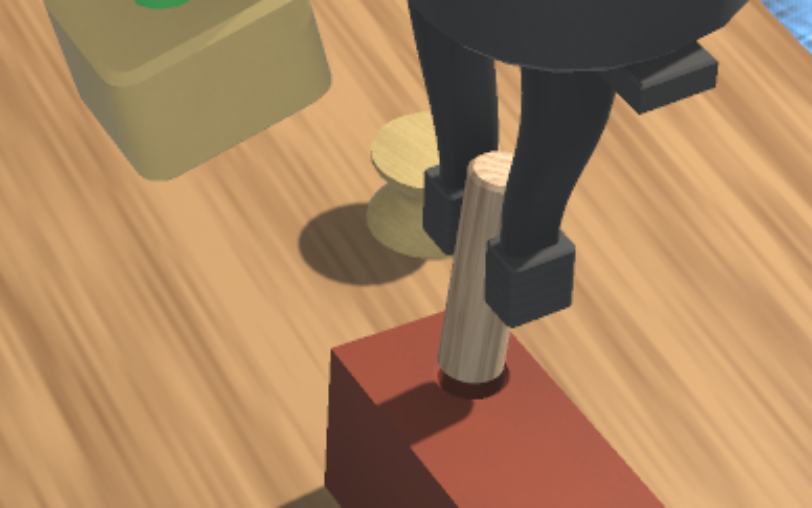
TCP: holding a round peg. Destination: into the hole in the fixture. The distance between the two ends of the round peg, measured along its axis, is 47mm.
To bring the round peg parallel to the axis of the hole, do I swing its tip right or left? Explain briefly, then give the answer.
Tip at (469, 365)
30 mm back along its center line: (491, 242)
If it were straight, that would be at (481, 246)
The difference has a component of 9.2 px right
At about 5.3 px/mm, that's 9.2 / 5.3 = 1.7 mm
Its top leans asin(1.7 / 30) = 3° that way, so its tip points left
=> right
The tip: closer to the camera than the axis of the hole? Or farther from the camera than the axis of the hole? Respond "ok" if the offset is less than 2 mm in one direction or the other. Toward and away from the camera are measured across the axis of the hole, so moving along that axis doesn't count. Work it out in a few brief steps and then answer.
Tip at (469, 365), hole at (471, 373)
Gap along the axis ≈ 6.4 mm
Pushed straight in, it lands at (467, 389)
Its miss has a component of 16.1 px closer to the camera
Scale that way ≈ 3.32 px/mm
Offset = 16.1 / 3.32 = 4.8 mm
=> closer
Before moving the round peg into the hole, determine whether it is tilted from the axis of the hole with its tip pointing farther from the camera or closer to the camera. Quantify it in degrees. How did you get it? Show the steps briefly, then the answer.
If it were straight, the round peg would be seen about 49° from end-on
It's seen about 52° from end-on
Its top leans 52 - 49 = 3° farther from the camera, so its tip points closer to the camera
=> 3 deg closer
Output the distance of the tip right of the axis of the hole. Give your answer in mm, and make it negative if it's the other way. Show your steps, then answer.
Tip at (469, 365), hole at (471, 373)
Gap along the axis ≈ 6.4 mm
Pushed straight in, it lands at (467, 389)
Its miss has a component of 2.3 px left
Scale that way ≈ 5.04 px/mm
Offset = 2.3 / 5.04 = 0.5 mm
=> -0.5
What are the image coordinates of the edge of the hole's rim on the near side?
(469, 395)
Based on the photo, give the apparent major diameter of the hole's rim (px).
67
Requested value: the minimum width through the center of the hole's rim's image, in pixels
44
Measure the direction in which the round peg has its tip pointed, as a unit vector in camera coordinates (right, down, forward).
[-0.05, 0.73, 0.68]
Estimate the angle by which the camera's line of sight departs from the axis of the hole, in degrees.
49
